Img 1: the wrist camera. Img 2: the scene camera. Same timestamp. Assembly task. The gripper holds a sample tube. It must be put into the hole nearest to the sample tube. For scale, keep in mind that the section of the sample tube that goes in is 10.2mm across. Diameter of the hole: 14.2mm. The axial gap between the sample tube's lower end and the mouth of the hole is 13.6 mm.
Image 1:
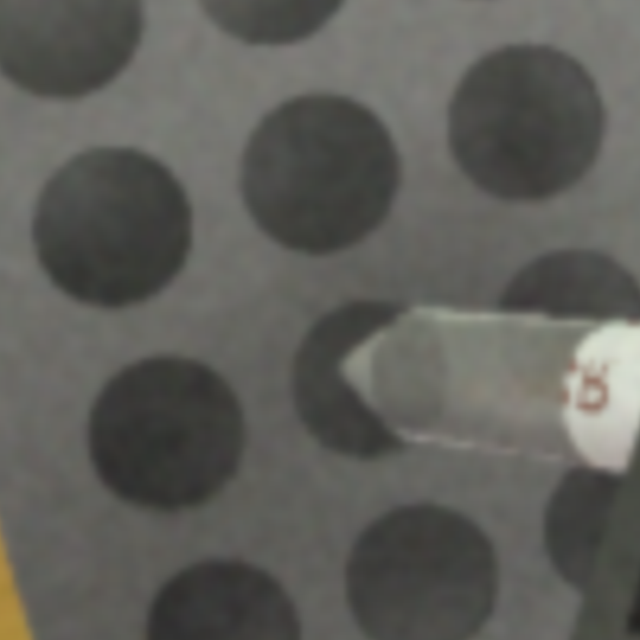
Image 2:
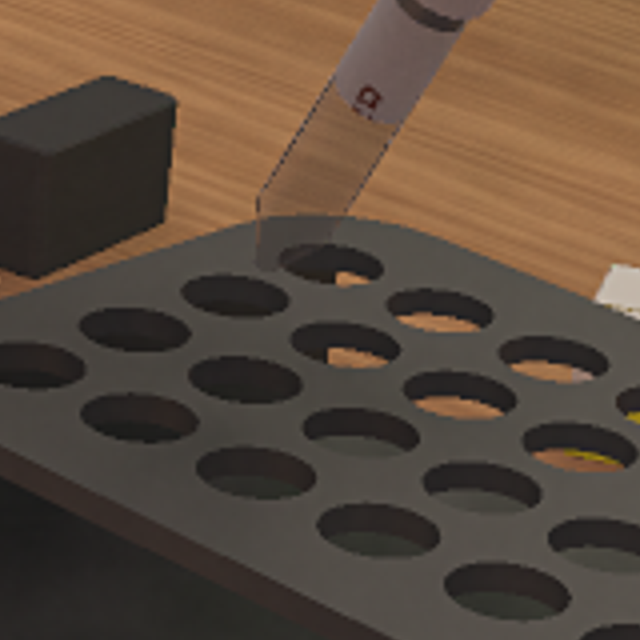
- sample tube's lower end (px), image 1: (355, 368)
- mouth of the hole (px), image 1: (370, 380)
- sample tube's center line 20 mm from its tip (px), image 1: (507, 384)
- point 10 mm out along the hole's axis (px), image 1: (379, 394)
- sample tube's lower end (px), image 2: (264, 264)
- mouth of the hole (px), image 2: (245, 379)
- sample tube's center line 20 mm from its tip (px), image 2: (330, 158)
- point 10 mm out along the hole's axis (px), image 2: (253, 302)
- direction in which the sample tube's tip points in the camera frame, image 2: [-0.41, 0.76, 0.51]
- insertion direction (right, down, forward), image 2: [-0.10, 0.99, 0.13]
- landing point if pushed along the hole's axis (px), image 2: (253, 369)
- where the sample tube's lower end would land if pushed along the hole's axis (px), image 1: (345, 350)

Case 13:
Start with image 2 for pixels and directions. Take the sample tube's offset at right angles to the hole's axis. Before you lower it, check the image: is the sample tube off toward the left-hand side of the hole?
No

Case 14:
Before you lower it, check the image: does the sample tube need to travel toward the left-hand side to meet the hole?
Yes

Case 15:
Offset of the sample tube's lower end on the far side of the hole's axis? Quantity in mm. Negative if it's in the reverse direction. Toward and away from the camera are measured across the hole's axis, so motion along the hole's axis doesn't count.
3

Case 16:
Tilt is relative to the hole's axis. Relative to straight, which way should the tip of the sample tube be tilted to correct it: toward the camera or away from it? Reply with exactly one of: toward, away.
toward

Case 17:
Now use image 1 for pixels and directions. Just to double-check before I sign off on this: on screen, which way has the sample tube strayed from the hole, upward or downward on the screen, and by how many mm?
Upward, 3 mm

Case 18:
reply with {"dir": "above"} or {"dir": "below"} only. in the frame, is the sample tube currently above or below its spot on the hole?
{"dir": "above"}

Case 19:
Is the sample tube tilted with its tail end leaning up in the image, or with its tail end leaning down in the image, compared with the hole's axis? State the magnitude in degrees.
0.8° up
